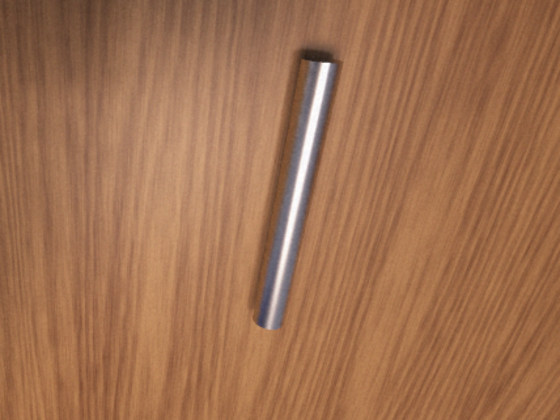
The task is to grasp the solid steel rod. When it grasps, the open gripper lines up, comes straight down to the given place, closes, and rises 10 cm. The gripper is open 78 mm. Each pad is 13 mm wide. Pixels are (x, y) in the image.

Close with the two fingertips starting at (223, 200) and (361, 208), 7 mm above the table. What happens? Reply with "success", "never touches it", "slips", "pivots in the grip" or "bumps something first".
success
